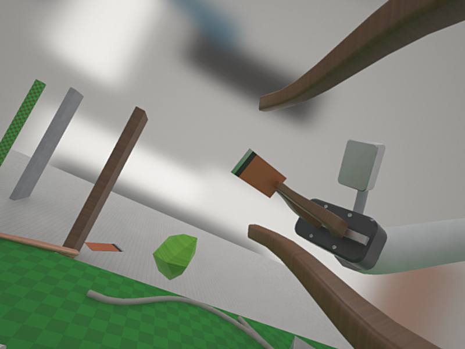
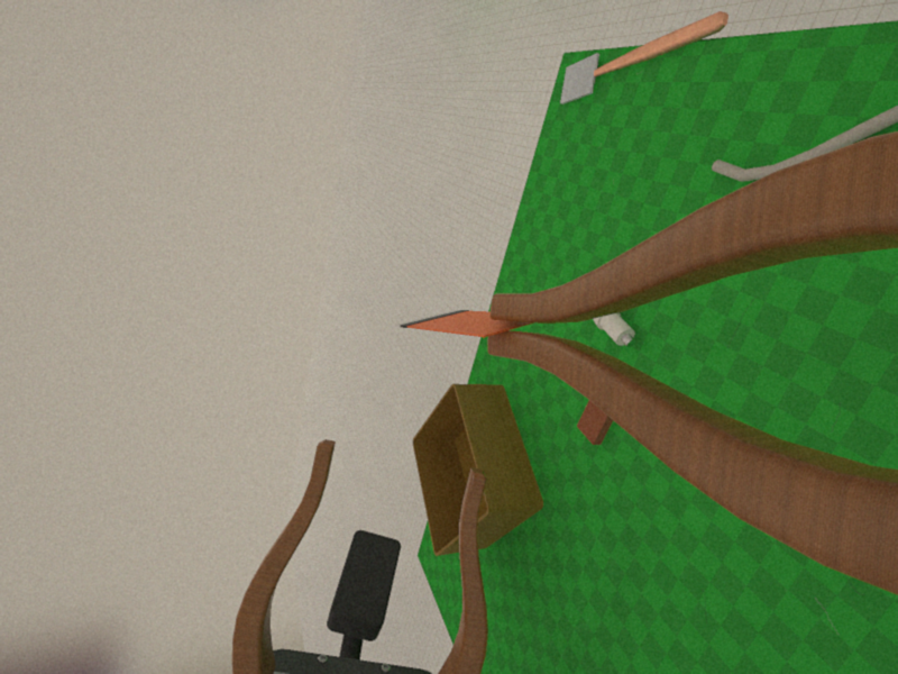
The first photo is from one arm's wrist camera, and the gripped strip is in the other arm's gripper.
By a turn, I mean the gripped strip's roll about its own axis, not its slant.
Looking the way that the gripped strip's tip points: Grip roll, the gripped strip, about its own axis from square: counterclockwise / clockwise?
Counterclockwise
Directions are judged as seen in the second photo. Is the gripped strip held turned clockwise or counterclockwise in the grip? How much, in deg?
Counterclockwise, 17°
